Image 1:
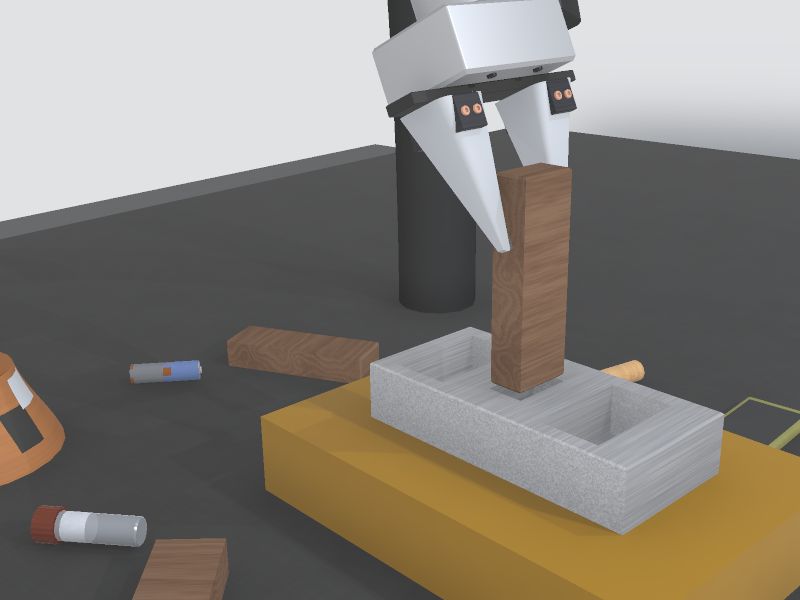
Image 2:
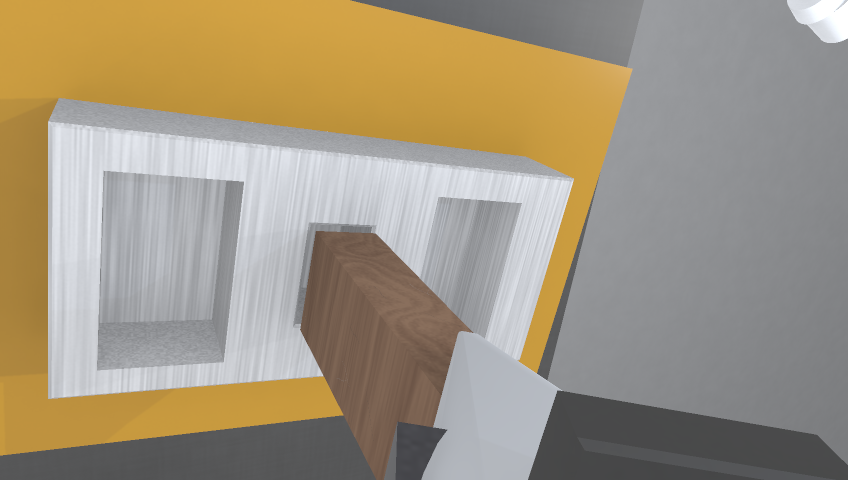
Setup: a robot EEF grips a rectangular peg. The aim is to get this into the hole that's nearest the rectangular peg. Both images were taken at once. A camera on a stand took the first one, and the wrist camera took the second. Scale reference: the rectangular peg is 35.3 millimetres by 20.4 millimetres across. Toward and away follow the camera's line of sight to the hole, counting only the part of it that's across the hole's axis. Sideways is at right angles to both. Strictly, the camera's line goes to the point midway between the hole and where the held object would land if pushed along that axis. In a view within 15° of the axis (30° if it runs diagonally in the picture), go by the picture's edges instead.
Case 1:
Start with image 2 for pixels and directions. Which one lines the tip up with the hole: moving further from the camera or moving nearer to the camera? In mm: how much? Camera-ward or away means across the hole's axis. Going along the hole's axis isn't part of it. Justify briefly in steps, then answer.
Image 2: tip at (336, 280), hole at (334, 277)
Image 1: tip at (527, 379), hole at (527, 383)
Let g be the gap along the axis, d the offset away from image 2's camera, and s the offset to the right in image 2
s ≈ 0.0 mm
In image 2 it looks 1.3 mm out along the axis: 0.53 g + 0.85 d = 1.3
In image 1 it looks 2.2 mm out along the axis: 0.91 g - 0.4 d = 2.2
Solving: g = 2.4 mm, d = 0.0 mm
So: 0.0 mm
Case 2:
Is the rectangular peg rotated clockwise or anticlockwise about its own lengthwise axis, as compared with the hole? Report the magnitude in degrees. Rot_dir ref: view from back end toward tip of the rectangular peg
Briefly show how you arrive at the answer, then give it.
Across its tip, its midline runs from (310, 280) to (361, 280)
Matched to the hole, that would run from (310, 280) to (361, 280)
So it's rolled about 0°
So: 0 degrees
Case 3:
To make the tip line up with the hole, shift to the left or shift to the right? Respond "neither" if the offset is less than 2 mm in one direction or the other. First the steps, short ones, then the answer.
Tip at (336, 280), hole at (334, 277)
Gap along the axis ≈ 2.4 mm
Pushed straight in, it lands at (334, 277)
Its miss has a component of 0.0 px to the right
Scale that way ≈ 3.02 px/mm
Offset = 0.0 / 3.02 = 0.0 mm
So: neither
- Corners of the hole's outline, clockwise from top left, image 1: (489, 387), (533, 368), (564, 379), (520, 399)
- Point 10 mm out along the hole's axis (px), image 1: (527, 366)
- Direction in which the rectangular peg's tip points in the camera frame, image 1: [0.02, 0.94, 0.33]
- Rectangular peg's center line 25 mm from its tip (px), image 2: (362, 316)
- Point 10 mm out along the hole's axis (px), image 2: (343, 290)
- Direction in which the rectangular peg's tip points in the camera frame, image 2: [-0.43, -0.38, 0.82]
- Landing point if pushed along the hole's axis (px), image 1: (527, 383)
